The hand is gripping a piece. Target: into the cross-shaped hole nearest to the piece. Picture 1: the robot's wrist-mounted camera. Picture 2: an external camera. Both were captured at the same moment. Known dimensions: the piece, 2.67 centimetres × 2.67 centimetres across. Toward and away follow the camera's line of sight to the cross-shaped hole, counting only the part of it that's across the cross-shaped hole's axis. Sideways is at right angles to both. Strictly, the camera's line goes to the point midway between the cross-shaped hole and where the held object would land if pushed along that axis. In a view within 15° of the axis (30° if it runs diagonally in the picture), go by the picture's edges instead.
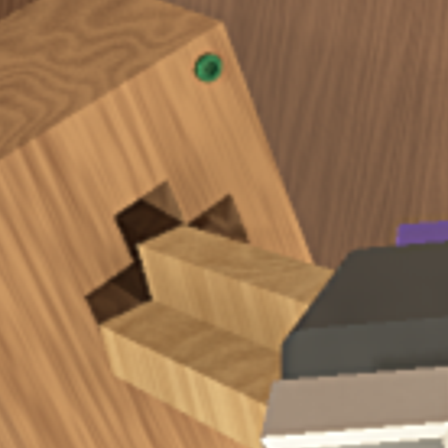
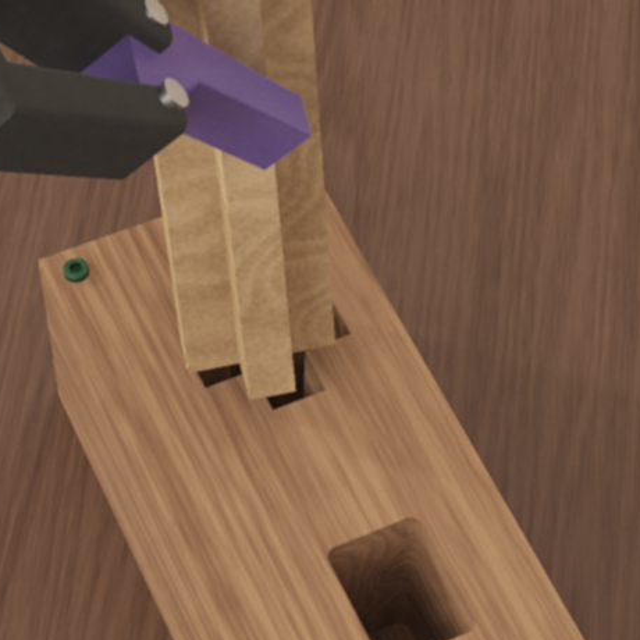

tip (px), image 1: [181, 312]
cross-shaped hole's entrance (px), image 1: [170, 267]
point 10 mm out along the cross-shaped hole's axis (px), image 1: [203, 288]
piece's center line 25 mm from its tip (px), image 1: [260, 345]
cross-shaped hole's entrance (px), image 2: [266, 338]
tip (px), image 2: [257, 342]
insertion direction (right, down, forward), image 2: [-0.04, 0.53, 0.85]
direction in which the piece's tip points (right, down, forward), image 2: [0.04, 0.67, 0.74]
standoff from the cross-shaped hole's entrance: 6.4 mm
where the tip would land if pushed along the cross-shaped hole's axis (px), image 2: [257, 361]
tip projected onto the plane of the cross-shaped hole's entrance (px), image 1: [161, 299]
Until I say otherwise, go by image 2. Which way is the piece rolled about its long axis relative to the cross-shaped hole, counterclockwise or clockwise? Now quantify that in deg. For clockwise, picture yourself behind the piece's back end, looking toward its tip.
clockwise, 12°
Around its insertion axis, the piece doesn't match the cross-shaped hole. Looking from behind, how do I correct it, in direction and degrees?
Counter-clockwise by 12°
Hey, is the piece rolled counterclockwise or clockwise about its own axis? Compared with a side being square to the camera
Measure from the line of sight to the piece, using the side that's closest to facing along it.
counterclockwise
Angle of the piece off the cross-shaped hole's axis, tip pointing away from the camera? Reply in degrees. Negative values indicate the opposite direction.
-10
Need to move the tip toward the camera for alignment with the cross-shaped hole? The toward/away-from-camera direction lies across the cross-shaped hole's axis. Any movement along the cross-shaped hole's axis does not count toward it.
no
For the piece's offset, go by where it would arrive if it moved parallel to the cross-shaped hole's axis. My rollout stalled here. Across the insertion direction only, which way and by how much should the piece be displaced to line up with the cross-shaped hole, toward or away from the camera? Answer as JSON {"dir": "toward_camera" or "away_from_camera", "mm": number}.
{"dir": "away_from_camera", "mm": 5.0}
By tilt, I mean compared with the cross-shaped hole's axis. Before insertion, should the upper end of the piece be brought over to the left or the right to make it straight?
right
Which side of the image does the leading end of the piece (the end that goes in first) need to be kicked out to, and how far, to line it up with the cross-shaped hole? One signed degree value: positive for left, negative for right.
4°
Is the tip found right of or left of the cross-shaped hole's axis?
left
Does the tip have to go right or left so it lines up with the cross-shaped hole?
right
